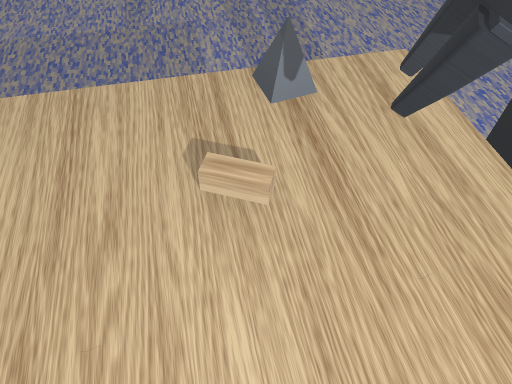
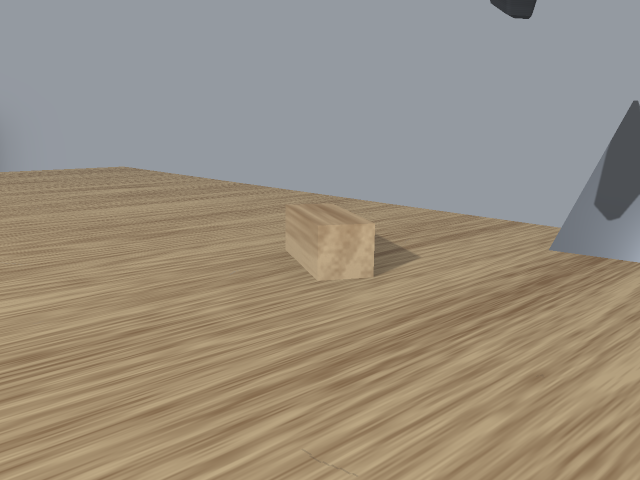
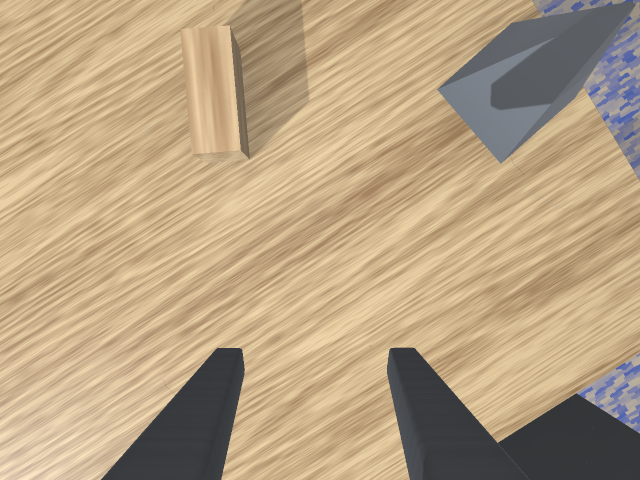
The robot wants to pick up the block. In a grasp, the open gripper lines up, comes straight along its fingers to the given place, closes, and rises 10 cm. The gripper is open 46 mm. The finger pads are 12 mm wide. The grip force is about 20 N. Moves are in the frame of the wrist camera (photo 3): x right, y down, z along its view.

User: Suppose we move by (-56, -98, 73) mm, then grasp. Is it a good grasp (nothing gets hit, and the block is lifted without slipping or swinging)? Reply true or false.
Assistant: true

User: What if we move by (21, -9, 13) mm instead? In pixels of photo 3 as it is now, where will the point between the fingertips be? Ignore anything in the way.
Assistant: (374, 320)

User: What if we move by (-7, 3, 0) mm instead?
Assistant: (294, 368)
